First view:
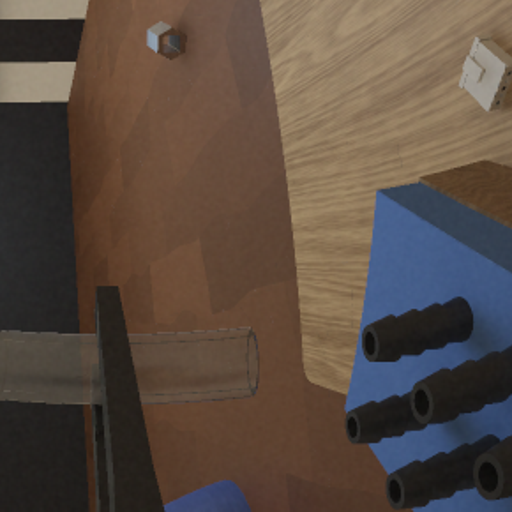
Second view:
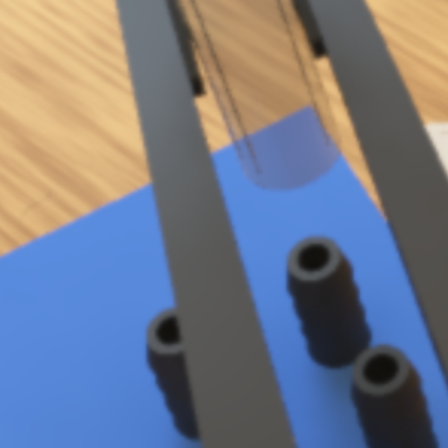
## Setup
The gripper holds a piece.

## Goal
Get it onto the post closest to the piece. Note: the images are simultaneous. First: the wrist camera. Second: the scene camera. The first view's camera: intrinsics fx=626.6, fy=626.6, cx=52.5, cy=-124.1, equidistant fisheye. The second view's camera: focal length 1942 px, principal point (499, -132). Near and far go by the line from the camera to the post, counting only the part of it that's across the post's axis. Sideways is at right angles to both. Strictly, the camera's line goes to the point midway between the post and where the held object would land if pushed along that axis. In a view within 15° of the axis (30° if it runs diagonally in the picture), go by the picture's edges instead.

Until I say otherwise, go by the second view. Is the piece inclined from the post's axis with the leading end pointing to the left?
No
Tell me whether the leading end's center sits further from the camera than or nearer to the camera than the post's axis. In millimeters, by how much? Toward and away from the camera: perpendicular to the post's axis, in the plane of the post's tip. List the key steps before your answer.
The second view: leading end at (292, 153), post at (313, 257)
The first view: leading end at (252, 362), post at (369, 343)
Let g be the gap along the axis, d the offset away from the second view's camera, and s the offset to the right in the second view
s ≈ 1.5 mm
In the second view it looks 14.9 mm out along the axis: 0.62 g + 0.79 d = 14.9
In the first view it looks 22.1 mm out along the axis: 0.91 g + 0.28 d - 0.3 s = 22.1
Solving: g = 25.0 mm, d = -0.8 mm
Answer: Nearer, 0.8 mm
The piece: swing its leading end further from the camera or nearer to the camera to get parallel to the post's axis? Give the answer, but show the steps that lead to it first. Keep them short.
Leading end at (292, 153)
20 mm back along its center line: (255, 53)
If it were straight, that would be at (264, 59)
The difference has a component of 8.9 px further from the camera
At about 5.32 px/mm, that's 8.9 / 5.32 = 1.7 mm
Its tail end leans asin(1.7 / 20) = 5° that way, so its leading end points nearer to the camera
Answer: Further
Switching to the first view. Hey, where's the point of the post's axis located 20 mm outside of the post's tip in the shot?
(275, 361)
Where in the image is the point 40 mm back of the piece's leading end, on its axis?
(39, 367)
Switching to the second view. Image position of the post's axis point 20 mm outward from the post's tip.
(288, 175)
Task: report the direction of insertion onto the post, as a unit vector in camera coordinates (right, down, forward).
[0.12, 0.73, 0.67]
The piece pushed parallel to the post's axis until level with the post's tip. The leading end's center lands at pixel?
(323, 257)
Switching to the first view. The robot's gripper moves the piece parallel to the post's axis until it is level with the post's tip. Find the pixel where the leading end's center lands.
(372, 340)
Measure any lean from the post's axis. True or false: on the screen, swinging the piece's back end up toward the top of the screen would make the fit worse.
True
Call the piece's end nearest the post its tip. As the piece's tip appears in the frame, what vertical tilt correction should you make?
Tip tilted up
